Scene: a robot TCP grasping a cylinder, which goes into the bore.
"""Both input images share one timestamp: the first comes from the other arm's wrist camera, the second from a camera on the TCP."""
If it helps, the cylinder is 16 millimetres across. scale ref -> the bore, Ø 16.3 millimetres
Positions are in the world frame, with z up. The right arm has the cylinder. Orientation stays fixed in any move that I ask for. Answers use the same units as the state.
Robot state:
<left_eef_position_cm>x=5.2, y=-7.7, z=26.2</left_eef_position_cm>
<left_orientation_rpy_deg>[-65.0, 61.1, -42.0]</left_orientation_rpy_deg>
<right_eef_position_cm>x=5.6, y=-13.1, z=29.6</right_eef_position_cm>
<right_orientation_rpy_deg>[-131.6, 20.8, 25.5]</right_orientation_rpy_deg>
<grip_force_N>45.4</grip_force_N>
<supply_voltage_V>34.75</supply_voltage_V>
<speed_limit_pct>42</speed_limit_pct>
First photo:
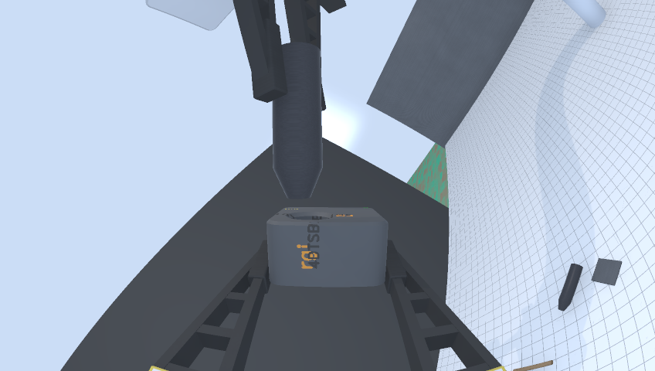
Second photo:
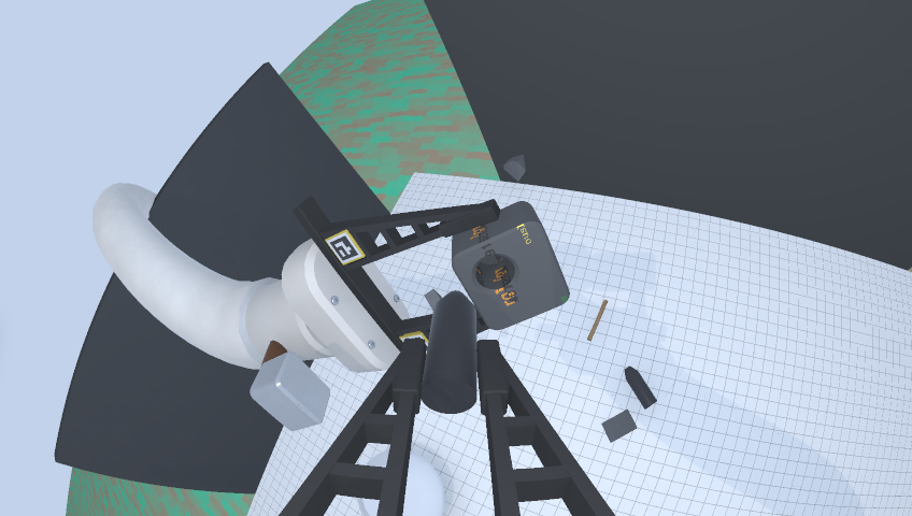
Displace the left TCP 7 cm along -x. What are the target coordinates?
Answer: x=-1.8, y=-7.7, z=26.2
